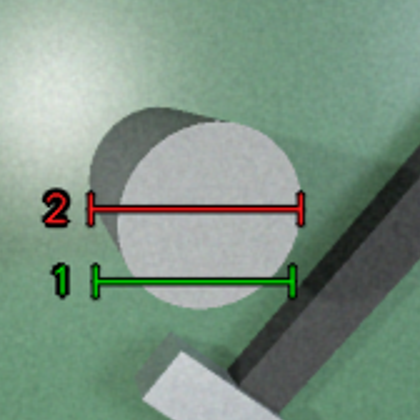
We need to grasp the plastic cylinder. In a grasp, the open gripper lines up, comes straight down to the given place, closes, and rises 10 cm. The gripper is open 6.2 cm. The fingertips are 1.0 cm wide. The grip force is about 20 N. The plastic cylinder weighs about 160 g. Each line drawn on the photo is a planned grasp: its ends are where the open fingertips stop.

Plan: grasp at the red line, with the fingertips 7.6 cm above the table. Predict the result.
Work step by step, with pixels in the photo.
Open fingertips: (90, 209) and (300, 209)
Way in: clear.
The fingers overlap it by 1.7 cm from their tips.
Width at the pads: 5.0 cm
Once gripped, the pads press on it head-on.
Weight: about 160 g
Center of mass: (176, 195), 0.0 cm horizontally from the middle of where it's gripped
The pads can hold that.
Answer: It's held firmly, and lifts cleanly.
